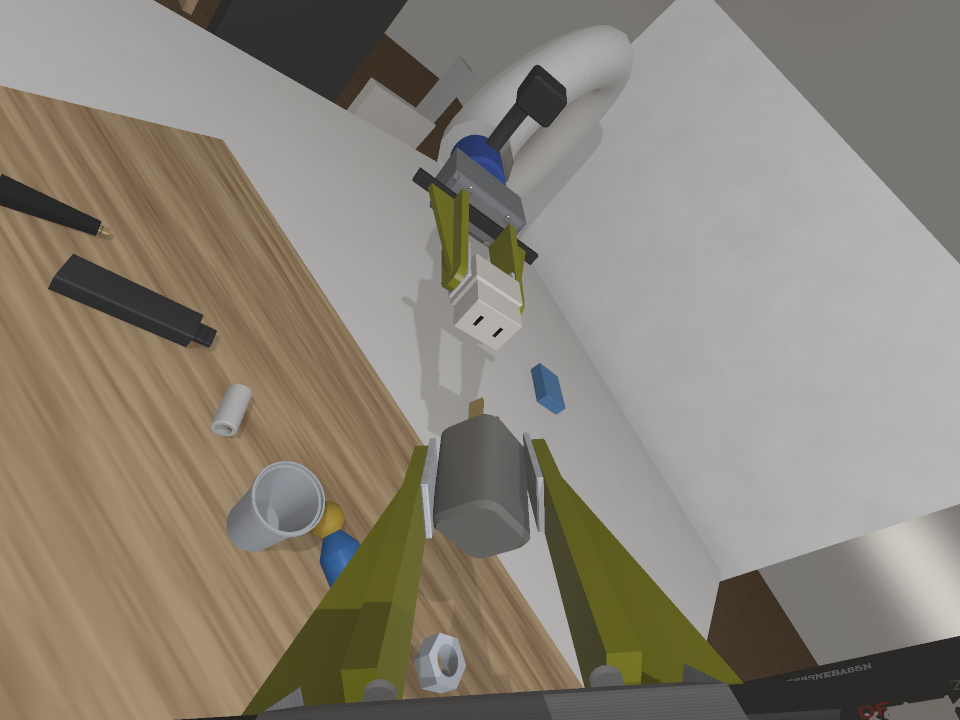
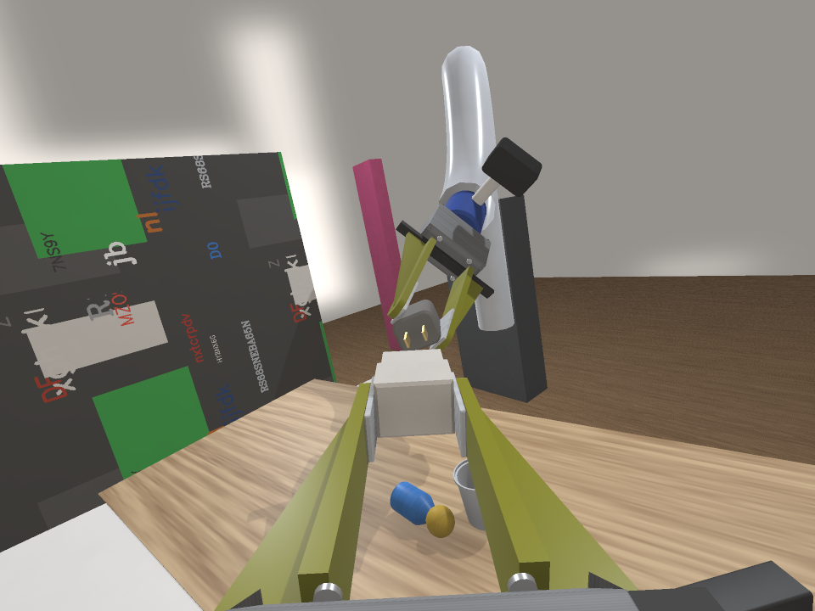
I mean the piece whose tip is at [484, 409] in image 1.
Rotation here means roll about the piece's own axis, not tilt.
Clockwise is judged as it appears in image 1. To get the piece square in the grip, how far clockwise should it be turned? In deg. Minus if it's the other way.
30

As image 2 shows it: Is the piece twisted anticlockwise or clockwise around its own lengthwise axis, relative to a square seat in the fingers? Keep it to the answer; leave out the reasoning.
clockwise
